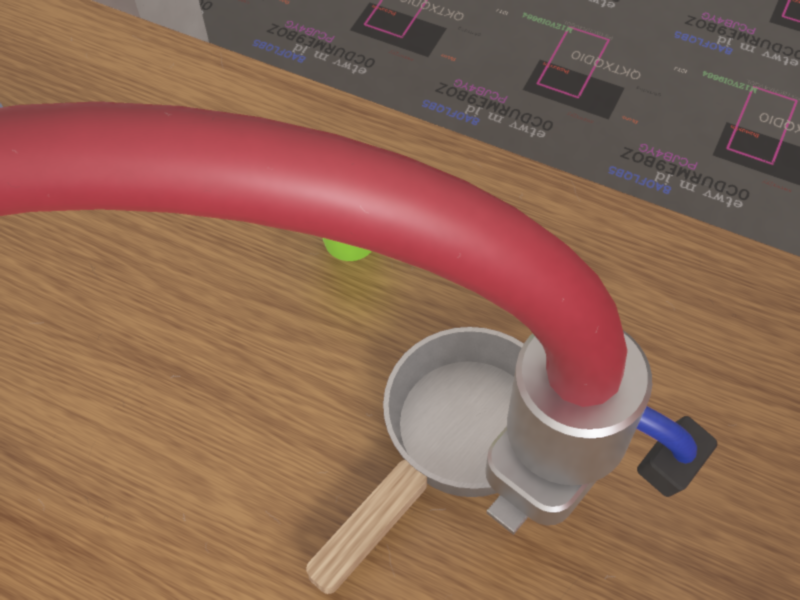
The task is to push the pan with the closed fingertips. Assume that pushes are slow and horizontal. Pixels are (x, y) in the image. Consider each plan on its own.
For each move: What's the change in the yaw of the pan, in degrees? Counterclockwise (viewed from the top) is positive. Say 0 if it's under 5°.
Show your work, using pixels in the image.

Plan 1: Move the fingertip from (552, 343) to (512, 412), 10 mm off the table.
Center of mass: (462, 426)
Looking along the push, its line passes 25 mm left of the center of mass.
Pushing on the left turns it clockwise.
Answer: -11

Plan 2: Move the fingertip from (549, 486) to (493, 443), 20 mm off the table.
Center of mass: (462, 426)
Looking along the push, its line passes 2 mm right of the center of mass.
That leaves almost no lever to turn it.
Answer: 0

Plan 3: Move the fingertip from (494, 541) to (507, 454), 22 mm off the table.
Center of mass: (462, 426)
Looking along the push, its line passes 34 mm right of the center of mass.
Pushing on the right turns it counterclockwise.
Answer: 23

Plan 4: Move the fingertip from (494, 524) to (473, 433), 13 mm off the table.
Center of mass: (462, 426)
Looking along the push, its line passes 7 mm right of the center of mass.
Pushing on the right turns it counterclockwise.
Answer: 11

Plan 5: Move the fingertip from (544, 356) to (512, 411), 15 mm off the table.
Center of mass: (462, 426)
Looking along the push, its line passes 25 mm left of the center of mass.
Pushing on the left turns it clockwise.
Answer: -12
